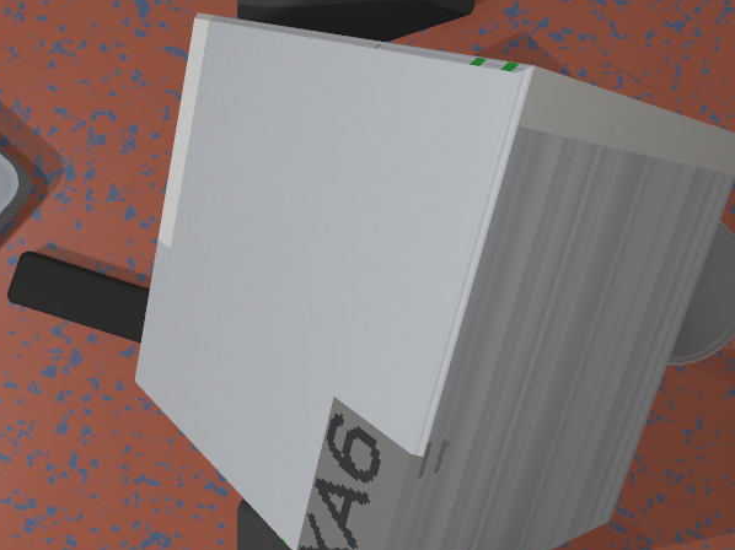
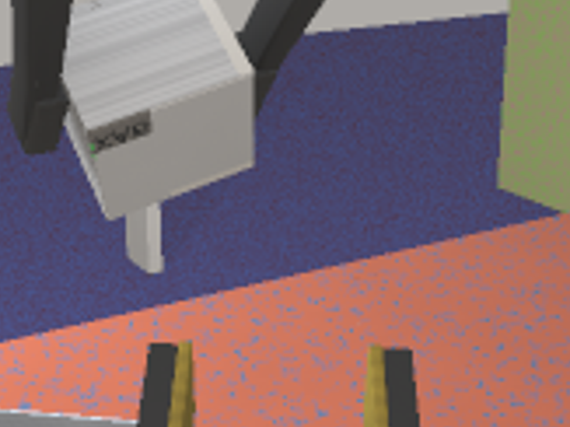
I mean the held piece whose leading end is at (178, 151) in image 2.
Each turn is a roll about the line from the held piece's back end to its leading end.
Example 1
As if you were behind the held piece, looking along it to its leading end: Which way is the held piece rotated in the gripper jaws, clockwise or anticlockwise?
clockwise
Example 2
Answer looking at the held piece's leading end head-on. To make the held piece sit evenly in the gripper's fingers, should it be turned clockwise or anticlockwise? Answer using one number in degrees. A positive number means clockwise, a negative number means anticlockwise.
19
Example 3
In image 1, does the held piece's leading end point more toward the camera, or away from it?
away
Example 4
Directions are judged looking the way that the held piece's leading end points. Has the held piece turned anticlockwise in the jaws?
no
